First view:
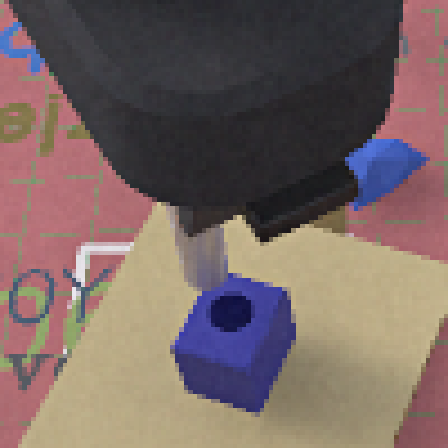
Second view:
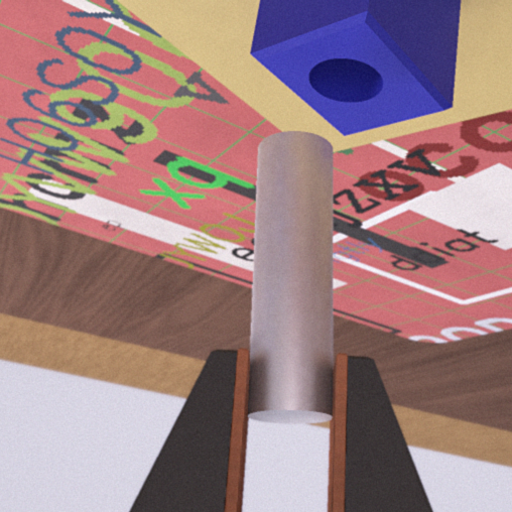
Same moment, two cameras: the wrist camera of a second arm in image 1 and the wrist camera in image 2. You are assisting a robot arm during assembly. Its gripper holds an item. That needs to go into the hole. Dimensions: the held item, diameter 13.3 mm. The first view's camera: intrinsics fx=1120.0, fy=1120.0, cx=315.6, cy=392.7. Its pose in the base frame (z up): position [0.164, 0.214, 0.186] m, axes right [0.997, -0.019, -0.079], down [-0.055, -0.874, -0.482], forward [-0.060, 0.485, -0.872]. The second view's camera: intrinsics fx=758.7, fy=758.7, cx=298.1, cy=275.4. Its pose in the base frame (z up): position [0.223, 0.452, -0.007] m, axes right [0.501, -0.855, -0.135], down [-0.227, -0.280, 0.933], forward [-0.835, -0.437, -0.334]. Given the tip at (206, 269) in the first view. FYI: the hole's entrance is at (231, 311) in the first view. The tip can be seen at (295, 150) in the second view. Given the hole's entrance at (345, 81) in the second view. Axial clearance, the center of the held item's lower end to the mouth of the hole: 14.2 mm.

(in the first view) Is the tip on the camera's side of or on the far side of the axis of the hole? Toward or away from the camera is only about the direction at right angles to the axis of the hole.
Far side
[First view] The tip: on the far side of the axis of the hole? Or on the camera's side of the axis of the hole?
Far side
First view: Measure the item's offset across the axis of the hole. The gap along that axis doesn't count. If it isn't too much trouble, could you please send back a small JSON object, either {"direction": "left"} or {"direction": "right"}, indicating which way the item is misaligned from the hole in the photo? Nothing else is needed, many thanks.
{"direction": "left"}
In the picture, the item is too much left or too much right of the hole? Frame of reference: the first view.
Too much left
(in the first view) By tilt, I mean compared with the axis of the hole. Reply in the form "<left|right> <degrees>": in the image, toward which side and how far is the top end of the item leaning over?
right 2
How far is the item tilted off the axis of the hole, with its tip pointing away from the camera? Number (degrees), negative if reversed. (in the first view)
6
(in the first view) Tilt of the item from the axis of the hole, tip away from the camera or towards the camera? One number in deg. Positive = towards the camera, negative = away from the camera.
-6
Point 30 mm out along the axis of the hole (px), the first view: (214, 250)
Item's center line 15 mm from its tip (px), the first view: (200, 242)
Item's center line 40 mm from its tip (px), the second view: (291, 373)
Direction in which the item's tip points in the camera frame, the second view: [0.02, -0.94, 0.34]
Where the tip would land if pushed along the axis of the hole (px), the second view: (306, 82)
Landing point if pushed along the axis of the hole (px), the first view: (214, 297)
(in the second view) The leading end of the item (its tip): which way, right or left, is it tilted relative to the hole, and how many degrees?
Left, 7°
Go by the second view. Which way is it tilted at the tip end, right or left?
left
